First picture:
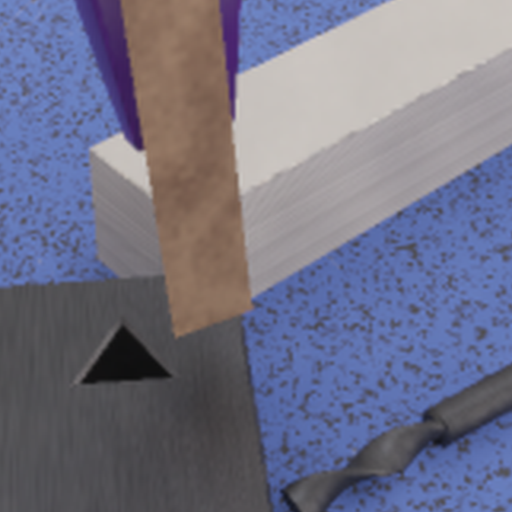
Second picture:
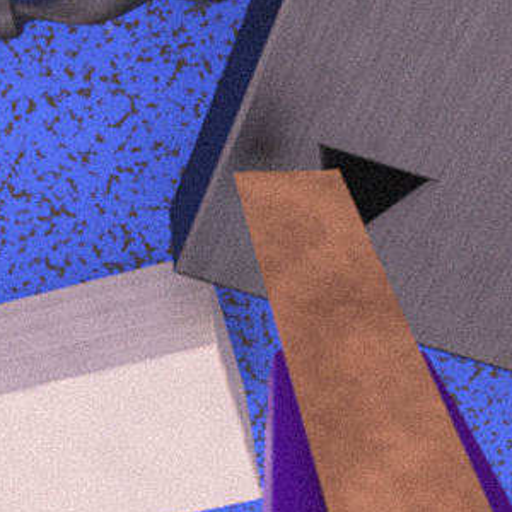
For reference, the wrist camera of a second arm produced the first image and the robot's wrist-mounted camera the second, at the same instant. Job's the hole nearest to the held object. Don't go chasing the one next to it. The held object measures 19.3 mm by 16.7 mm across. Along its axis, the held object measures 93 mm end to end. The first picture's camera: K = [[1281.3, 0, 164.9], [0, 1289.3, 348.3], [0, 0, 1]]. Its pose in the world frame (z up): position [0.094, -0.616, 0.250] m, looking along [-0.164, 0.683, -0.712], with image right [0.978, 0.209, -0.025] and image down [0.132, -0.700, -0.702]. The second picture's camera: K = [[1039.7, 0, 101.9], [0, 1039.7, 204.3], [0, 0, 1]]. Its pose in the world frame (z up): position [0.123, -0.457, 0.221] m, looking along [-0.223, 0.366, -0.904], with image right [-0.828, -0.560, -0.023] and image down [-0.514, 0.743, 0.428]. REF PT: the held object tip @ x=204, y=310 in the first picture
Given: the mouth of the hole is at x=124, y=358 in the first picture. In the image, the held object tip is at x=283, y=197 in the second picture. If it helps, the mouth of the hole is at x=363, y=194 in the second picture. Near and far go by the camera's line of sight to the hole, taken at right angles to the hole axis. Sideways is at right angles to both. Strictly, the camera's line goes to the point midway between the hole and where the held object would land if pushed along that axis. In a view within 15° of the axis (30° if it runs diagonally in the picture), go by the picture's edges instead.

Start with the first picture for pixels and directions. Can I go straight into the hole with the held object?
No. Tilt the held object's back end 6° right and 6° toward the camera, pivoting on its tip. Turn it 18° clockwise, as seen from its back end. Move the held object 19 mm left and 1 mm toward the camera. Then slide it straight in.
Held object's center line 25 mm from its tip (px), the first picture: x=191, y=220
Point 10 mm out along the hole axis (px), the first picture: x=122, y=327
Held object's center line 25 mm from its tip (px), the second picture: x=311, y=278
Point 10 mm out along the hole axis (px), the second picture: x=374, y=216
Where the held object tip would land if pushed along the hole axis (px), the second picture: x=273, y=168
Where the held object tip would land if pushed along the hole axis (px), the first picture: x=204, y=351
